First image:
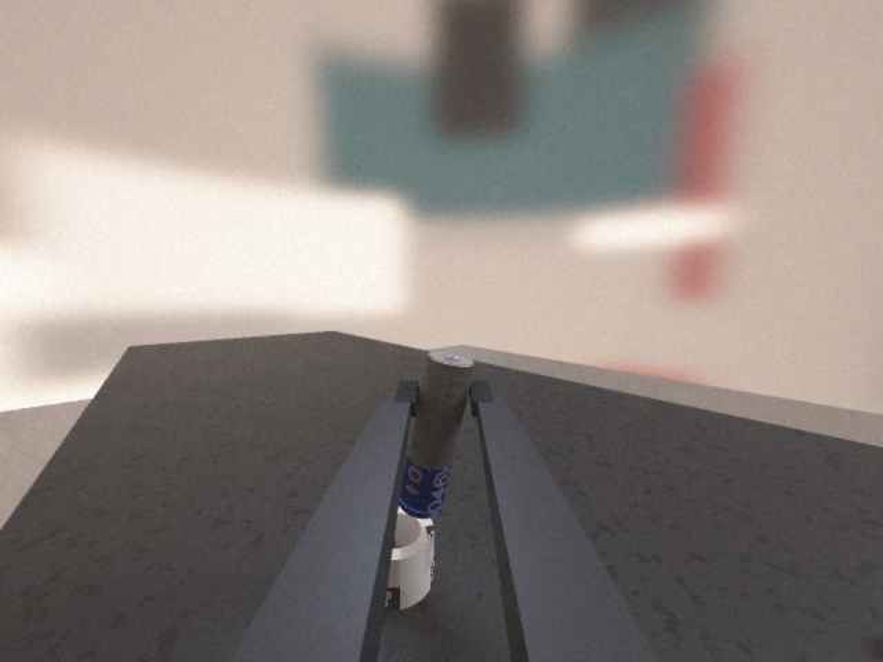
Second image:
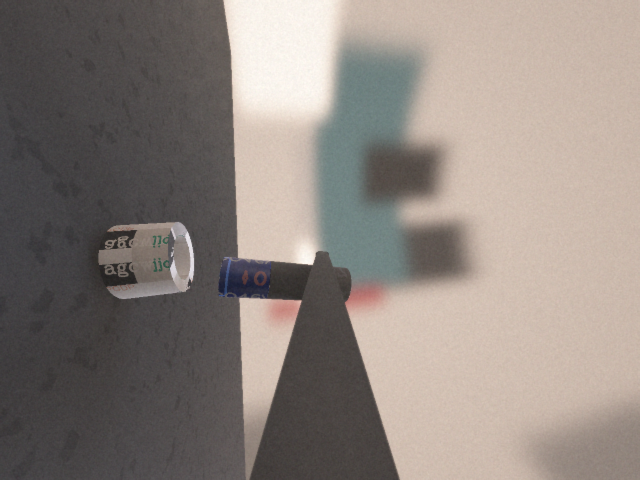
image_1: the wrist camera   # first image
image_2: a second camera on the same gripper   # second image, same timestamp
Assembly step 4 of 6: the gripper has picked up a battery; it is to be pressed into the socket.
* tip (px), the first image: (420, 502)
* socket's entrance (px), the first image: (397, 529)
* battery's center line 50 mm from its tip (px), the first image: (441, 402)
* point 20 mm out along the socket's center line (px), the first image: (396, 491)
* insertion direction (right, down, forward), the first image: [0.00, 0.99, 0.15]
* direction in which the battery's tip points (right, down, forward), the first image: [-0.20, 0.96, 0.18]
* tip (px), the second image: (221, 276)
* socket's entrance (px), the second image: (182, 256)
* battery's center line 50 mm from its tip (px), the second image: (313, 282)
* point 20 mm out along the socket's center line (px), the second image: (225, 253)
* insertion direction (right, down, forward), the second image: [-0.97, 0.09, -0.24]
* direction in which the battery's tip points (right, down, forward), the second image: [-0.95, -0.11, -0.28]
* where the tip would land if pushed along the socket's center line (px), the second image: (185, 280)
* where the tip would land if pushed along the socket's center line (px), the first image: (420, 535)
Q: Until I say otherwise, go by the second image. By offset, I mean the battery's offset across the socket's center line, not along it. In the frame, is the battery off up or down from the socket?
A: down
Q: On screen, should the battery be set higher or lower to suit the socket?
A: higher
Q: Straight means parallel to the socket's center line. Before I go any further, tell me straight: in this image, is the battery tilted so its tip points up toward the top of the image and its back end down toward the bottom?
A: Yes
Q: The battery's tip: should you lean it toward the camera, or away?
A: away
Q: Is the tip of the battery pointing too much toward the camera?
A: Yes
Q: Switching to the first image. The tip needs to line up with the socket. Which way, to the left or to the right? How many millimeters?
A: left, 11.0 mm
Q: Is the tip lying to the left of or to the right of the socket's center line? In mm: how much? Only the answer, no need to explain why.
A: right, 11.0 mm
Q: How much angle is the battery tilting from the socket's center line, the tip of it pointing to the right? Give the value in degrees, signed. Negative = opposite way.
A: -11.1
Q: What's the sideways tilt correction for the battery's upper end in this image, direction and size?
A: Left, 11.1°
